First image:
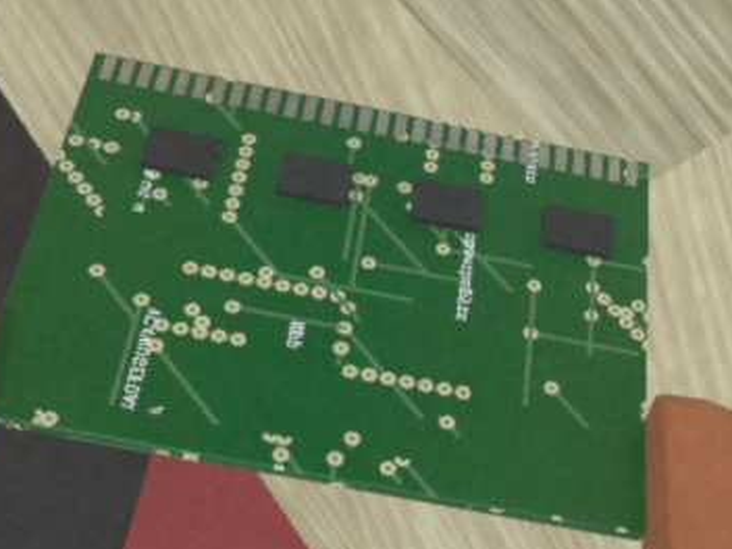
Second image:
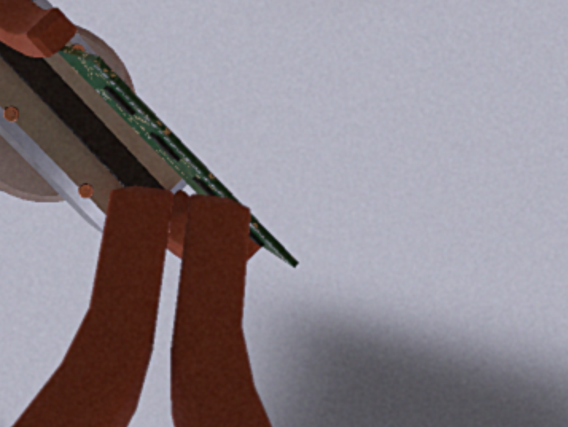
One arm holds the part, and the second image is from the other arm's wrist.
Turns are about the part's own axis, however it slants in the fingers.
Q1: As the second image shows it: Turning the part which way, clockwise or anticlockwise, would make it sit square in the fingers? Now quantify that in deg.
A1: 2° clockwise
